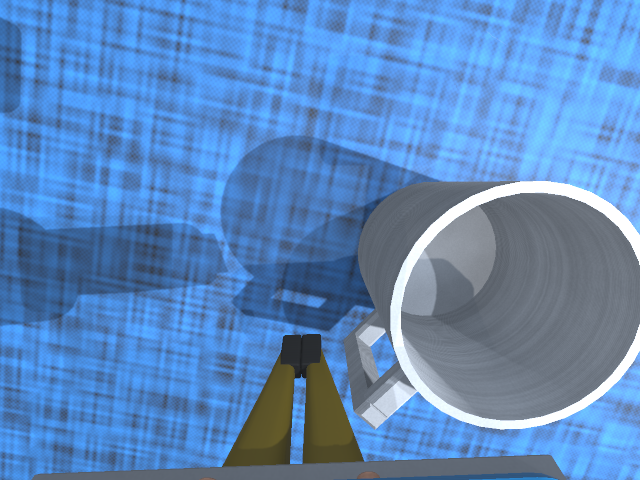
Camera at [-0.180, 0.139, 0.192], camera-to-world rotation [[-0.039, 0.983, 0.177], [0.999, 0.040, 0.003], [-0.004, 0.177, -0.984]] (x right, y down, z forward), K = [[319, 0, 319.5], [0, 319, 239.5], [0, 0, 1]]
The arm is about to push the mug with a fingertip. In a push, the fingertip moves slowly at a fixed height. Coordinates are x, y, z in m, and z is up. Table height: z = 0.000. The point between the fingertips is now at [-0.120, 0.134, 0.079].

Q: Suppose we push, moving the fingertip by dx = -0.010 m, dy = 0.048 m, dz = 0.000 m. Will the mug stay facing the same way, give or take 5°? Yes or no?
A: Yes

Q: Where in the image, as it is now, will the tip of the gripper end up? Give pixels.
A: [429, 321]

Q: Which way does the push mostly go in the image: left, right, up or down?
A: right
